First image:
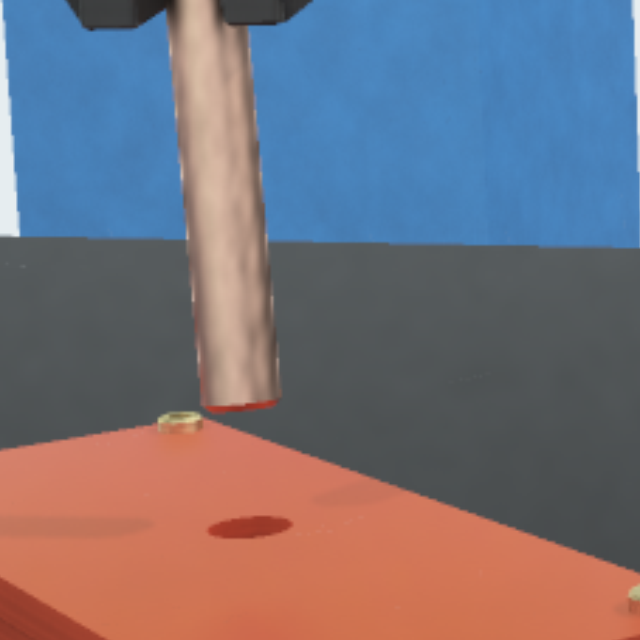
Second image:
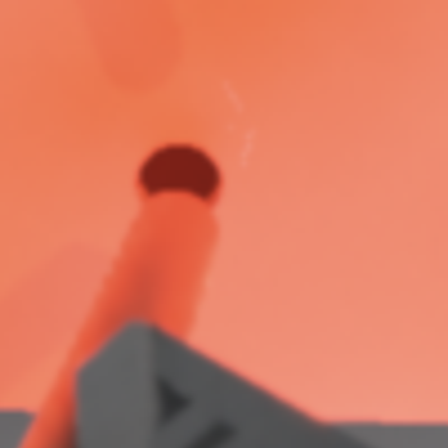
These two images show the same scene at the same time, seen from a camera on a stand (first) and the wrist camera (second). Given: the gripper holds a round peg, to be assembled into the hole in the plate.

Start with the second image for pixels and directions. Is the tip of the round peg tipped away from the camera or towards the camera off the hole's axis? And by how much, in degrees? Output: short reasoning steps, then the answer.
Tip at [176, 231]
20 mm back along its center line: [144, 312]
If it were straight, that would be at [172, 318]
The difference has a component of 4.3 px towards the camera
At about 10.36 px/mm, that's 4.3 / 10.36 = 0.4 mm
Its tail end leans asin(0.4 / 20) = 1° that way, so its tip points away from the camera
Answer: away, 1°

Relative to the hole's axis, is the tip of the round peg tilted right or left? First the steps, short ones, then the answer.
Tip at [176, 231]
20 mm back along its center line: [144, 312]
If it were straight, that would be at [172, 318]
The difference has a component of 28.4 px left
At about 11.59 px/mm, that's 28.4 / 11.59 = 2.5 mm
Its tail end leans asin(2.5 / 20) = 7° that way, so its tip points right
Answer: right
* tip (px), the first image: [242, 408]
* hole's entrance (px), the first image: [250, 527]
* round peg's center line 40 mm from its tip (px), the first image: [210, 53]
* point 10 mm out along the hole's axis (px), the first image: [244, 441]
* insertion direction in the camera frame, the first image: [0.03, 0.99, 0.14]
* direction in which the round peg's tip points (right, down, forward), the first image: [0.09, 1.00, 0.02]
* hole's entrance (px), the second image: [179, 183]
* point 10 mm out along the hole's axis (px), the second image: [177, 217]
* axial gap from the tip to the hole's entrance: 13.8 mm
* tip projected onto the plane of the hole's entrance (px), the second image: [178, 183]
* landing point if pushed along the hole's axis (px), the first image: [250, 527]

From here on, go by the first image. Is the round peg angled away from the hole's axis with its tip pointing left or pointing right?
right

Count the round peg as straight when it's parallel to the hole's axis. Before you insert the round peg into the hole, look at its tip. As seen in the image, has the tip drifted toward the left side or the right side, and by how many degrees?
The right side, 2 degrees
